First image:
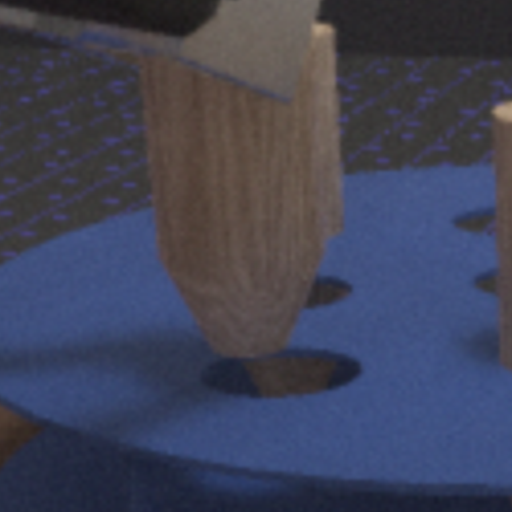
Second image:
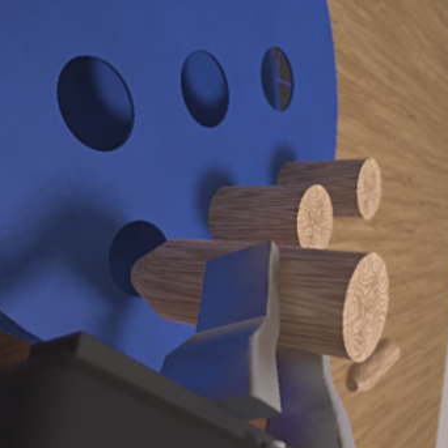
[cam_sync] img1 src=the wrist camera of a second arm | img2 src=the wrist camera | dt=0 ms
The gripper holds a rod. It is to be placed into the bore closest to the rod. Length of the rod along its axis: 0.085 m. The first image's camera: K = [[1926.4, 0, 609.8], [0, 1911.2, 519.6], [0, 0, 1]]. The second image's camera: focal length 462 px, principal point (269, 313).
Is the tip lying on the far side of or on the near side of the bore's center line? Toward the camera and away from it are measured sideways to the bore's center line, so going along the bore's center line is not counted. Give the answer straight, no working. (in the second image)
near side
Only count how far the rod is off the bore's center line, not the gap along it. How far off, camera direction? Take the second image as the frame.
2.7 mm too close to the camera.
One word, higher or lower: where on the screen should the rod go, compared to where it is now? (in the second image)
higher
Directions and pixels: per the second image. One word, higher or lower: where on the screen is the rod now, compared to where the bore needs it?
lower
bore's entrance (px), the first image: (281, 371)
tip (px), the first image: (250, 345)
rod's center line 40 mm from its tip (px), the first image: (231, 114)
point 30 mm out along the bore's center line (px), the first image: (269, 204)
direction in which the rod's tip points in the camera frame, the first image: [0.00, 0.92, 0.38]
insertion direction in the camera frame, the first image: [0.00, 0.92, 0.38]
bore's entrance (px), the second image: (141, 259)
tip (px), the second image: (145, 275)
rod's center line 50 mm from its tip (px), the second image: (257, 291)
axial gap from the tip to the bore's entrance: 6.2 mm
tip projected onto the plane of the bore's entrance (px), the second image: (134, 273)
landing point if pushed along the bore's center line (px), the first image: (252, 379)
